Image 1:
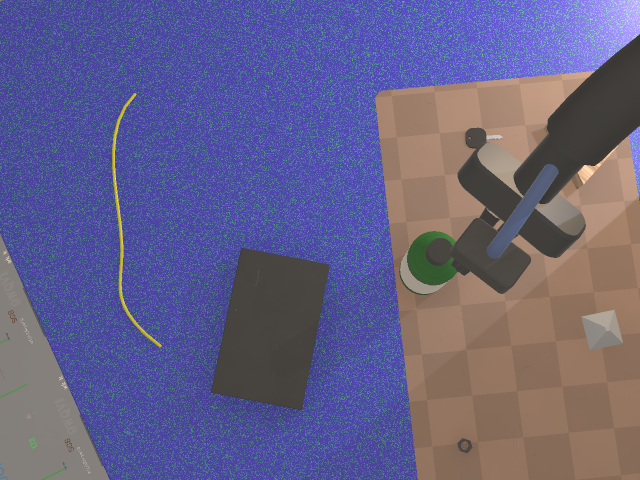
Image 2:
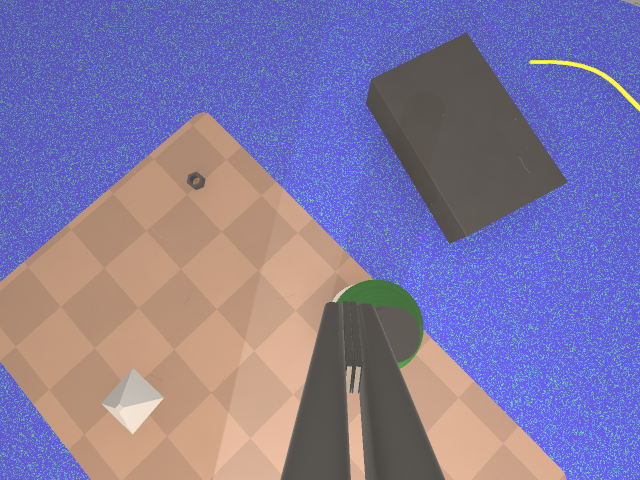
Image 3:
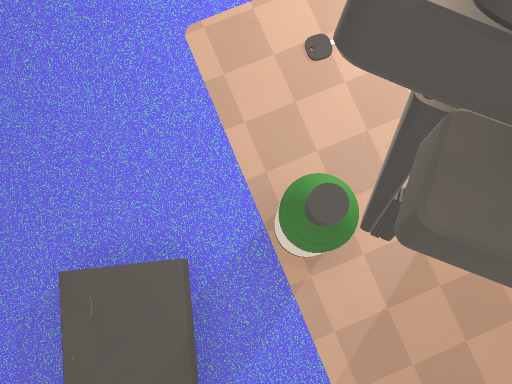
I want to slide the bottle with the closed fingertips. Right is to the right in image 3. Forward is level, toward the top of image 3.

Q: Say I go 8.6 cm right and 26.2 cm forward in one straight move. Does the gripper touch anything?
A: No.
